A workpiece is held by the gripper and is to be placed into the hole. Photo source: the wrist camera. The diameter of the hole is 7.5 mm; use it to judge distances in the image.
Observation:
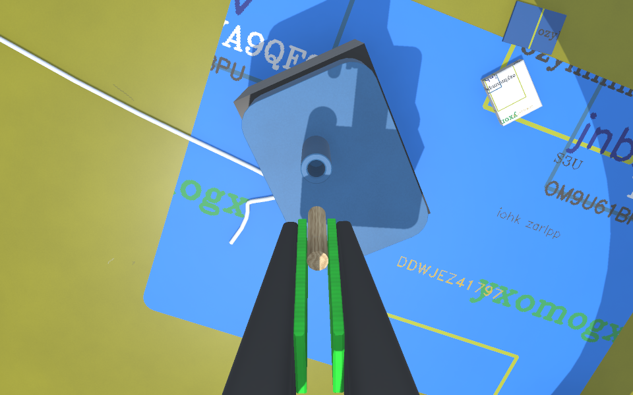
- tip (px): [316, 214]
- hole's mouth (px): [316, 169]
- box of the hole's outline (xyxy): [307, 160, 325, 177]
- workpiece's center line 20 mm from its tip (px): [317, 239]
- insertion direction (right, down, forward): [-0.01, -0.32, 0.95]
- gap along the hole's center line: 53.6 mm
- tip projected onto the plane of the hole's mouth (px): [315, 169]
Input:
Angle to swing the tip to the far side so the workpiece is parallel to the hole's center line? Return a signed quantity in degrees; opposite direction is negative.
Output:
0
